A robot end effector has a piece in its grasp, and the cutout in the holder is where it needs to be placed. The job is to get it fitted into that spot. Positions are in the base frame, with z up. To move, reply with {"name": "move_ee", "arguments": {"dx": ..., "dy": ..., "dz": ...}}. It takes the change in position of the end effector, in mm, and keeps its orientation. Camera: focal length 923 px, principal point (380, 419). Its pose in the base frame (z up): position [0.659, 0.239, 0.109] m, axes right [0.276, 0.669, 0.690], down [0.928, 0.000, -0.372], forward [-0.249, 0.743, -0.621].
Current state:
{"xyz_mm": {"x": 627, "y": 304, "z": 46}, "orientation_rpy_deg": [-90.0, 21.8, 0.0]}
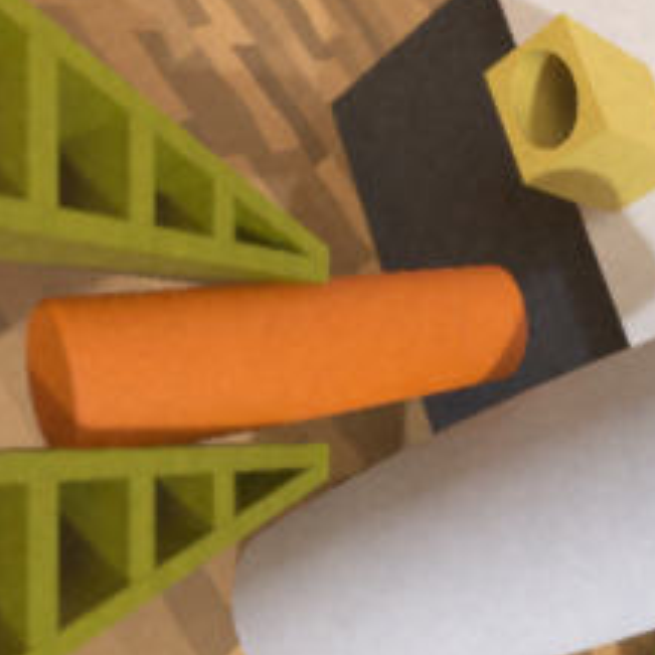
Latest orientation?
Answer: [-90.0, 21.8, 0.0]
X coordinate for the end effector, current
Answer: 627 mm
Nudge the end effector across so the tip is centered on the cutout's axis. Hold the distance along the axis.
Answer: {"name": "move_ee", "arguments": {"dx": -29, "dy": 0, "dz": 12}}
